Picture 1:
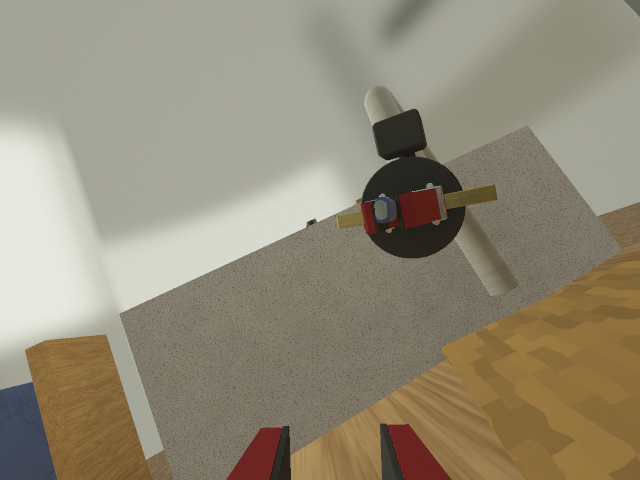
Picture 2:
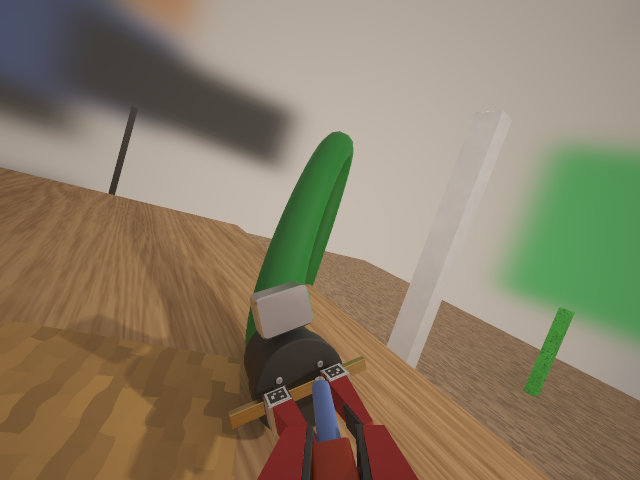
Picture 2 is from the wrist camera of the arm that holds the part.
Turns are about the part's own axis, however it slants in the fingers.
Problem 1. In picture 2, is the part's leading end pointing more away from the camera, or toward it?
away

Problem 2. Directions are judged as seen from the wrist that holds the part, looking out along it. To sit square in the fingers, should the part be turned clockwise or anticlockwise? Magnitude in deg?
clockwise, 5 degrees
